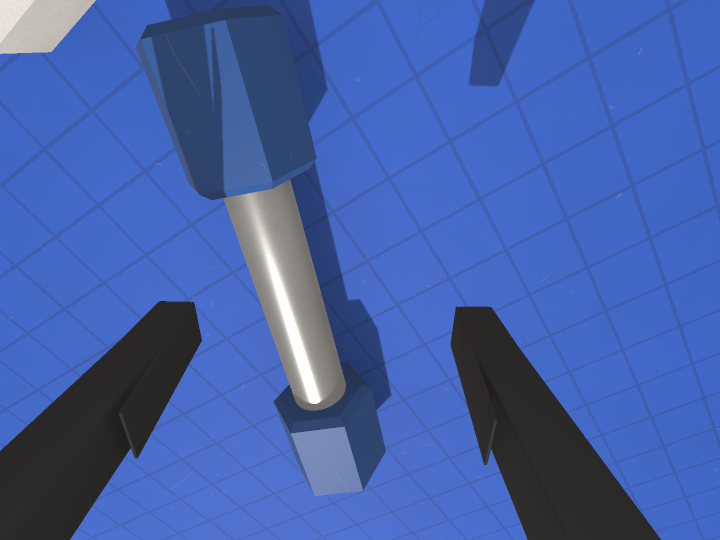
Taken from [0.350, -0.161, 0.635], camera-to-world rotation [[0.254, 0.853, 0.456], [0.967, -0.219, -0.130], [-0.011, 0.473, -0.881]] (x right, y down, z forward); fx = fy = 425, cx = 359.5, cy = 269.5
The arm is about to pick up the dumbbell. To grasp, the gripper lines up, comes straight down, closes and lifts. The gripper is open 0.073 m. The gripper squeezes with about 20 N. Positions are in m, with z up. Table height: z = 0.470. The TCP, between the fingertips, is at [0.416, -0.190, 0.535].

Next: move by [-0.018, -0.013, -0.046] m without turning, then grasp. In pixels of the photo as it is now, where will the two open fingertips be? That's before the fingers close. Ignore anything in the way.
[186, 216] and [386, 219]

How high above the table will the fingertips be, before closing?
0.019 m

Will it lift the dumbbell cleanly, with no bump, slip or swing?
No.

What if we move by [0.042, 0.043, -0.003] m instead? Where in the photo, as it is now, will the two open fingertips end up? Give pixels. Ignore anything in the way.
[376, 392] and [601, 396]

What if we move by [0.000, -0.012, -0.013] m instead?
[177, 305] and [406, 309]
